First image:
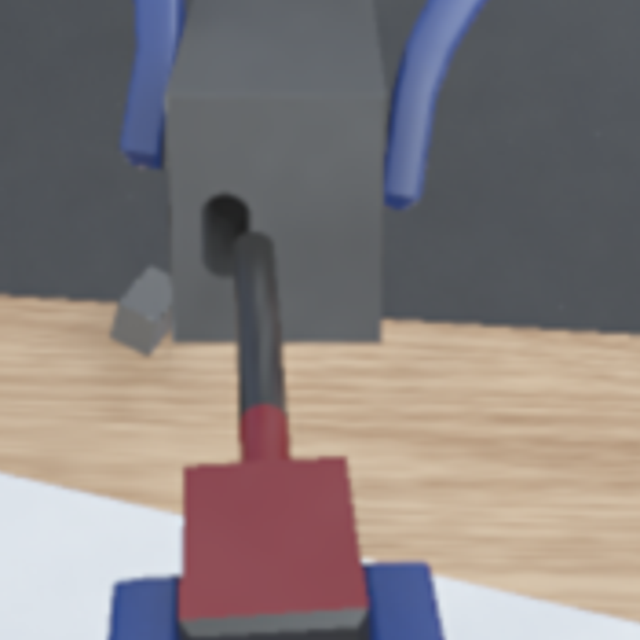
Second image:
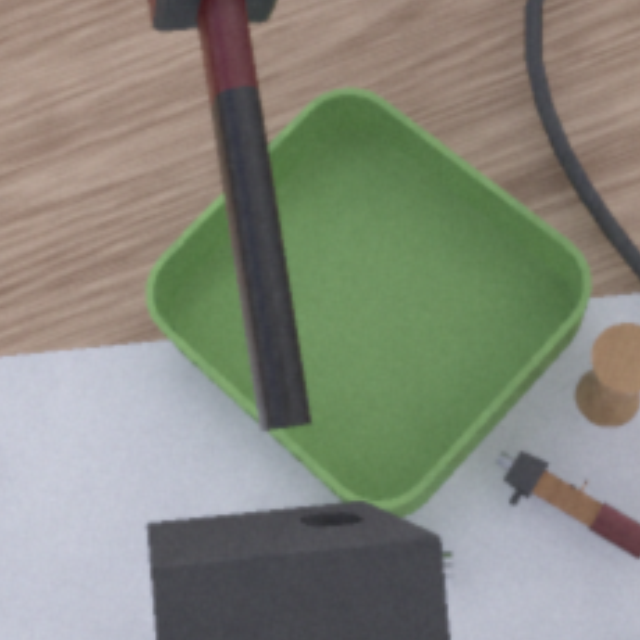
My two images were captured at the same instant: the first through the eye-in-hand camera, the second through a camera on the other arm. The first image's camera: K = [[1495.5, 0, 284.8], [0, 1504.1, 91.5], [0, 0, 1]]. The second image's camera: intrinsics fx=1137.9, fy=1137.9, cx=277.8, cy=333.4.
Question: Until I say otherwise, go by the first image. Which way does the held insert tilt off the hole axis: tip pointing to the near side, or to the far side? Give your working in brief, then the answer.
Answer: If it were straight, the held insert would be seen about 25° from end-on
It's seen about 28° from end-on
Its tail end leans 28 - 25 = 3° to the far side, so its tip points to the near side
So: Near side
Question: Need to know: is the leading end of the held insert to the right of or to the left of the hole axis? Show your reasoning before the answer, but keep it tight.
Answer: Tip at (255, 269), hole at (225, 236)
Gap along the axis ≈ 11.6 mm
Pushed straight in, it lands at (258, 234)
Its miss has a component of 31.9 px right
Scale that way ≈ 7.1 px/mm
Offset = 31.9 / 7.1 = 4.5 mm
So: Right
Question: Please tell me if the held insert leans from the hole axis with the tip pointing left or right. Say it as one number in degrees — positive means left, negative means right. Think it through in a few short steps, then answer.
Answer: Tip at (255, 269)
50 mm back along its center line: (267, 501)
If it were straight, that would be at (236, 482)
The difference has a component of 33.3 px right
At about 9.8 px/mm, that's 33.3 / 9.8 = 3.4 mm
Its tail end leans asin(3.4 / 50) = 4° that way, so its tip points left
So: 4
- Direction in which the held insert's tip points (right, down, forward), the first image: [-0.04, -0.36, 0.93]
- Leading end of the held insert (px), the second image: (285, 427)
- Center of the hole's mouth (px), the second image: (330, 519)
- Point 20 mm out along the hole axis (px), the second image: (316, 356)
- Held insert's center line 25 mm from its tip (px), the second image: (254, 227)
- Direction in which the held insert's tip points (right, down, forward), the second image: [0.15, 0.98, -0.08]
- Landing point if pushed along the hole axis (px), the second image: (294, 523)
